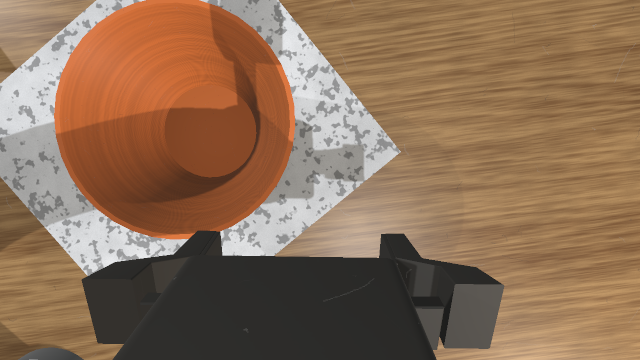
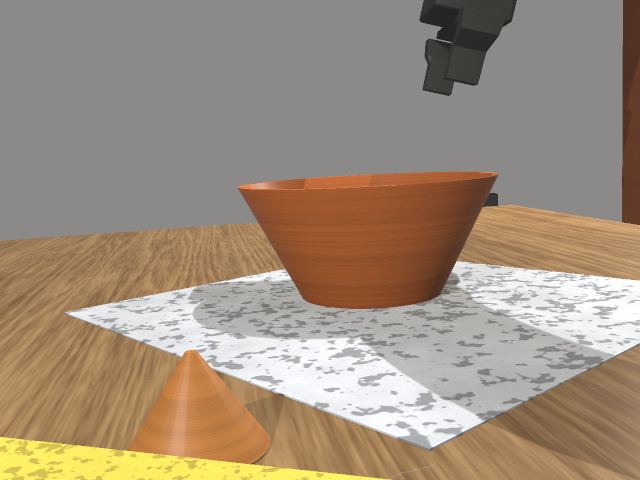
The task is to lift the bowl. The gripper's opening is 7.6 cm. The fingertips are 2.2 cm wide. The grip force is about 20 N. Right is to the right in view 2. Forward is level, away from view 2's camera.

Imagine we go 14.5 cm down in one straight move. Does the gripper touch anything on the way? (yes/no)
yes
